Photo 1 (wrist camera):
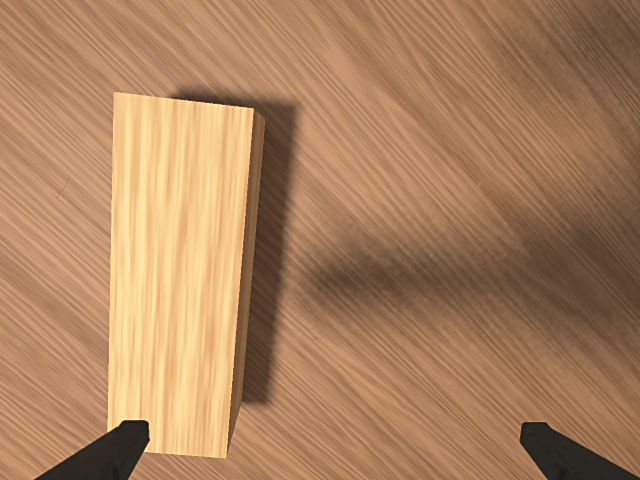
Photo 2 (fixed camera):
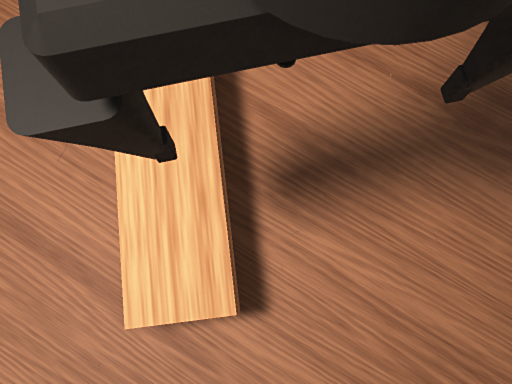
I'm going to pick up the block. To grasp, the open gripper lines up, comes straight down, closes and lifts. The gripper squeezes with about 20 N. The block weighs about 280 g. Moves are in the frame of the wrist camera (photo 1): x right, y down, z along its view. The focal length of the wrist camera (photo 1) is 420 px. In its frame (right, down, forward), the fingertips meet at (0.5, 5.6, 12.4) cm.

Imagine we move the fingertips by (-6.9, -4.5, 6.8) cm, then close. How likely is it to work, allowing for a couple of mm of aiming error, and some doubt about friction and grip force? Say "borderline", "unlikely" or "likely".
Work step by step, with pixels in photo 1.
Open fingertips: (58, 262) and (300, 266)
Their height above the table: 4.4 cm
Way in: clear.
The fingers overlap it by 0.4 cm from their tips.
Width at the pads: 5.7 cm
Once gripped, the pads press on it about 5° from head-on.
Weight: about 280 g
Center of mass: (189, 276), 1.1 cm horizontally from the middle of where it's gripped
The pads can hold that.
Answer: likely
